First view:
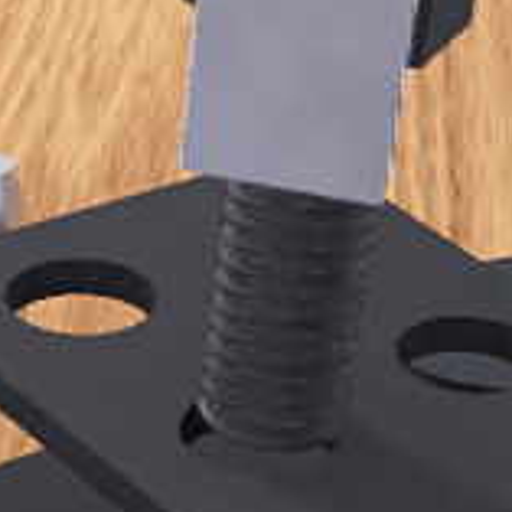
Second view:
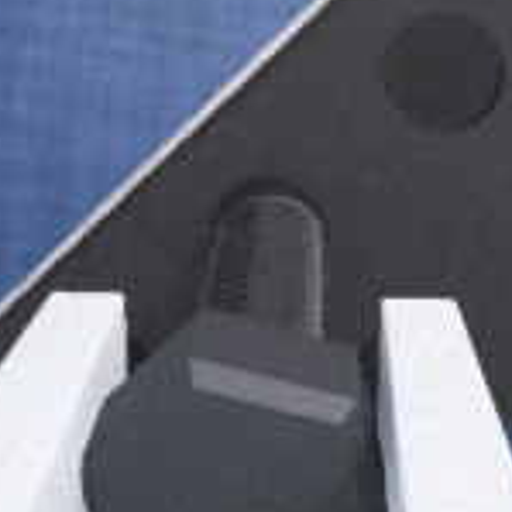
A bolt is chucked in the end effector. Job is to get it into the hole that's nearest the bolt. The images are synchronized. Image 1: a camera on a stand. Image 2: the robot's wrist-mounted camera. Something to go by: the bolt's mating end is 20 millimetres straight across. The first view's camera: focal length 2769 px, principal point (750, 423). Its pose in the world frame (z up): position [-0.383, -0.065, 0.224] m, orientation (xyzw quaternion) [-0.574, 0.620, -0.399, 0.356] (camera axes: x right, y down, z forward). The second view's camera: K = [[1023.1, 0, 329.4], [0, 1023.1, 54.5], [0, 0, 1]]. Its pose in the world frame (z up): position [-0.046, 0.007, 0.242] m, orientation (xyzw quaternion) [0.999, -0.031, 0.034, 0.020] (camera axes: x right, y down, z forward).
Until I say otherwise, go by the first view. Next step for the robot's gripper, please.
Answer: Swing the bolt's rear end 4° left and 3° closer to the camera, pivoting on its tip. Move the bolt 2 mm left and 1 mm closer to the camera. Then push it straight in.
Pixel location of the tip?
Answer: (272, 416)
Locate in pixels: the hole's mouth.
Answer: (259, 430)
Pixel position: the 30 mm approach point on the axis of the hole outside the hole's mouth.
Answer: (270, 233)
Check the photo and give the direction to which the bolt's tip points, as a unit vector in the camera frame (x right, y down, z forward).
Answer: [-0.20, 0.86, 0.48]
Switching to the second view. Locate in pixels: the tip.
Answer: (272, 245)
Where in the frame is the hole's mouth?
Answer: (268, 234)
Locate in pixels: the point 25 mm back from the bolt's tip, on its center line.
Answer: (262, 313)
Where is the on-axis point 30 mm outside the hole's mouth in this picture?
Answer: (245, 301)
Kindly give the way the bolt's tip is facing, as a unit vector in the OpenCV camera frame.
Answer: [0.00, -0.22, 0.98]
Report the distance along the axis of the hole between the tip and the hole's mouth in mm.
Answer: 2 mm
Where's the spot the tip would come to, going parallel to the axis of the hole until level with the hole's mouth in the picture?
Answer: (273, 242)
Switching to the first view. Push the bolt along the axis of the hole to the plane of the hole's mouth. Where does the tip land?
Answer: (271, 428)
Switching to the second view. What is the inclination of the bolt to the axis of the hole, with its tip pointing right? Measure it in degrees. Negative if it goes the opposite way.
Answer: -4
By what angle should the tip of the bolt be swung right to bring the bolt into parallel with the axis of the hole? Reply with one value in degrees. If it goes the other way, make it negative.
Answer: 4
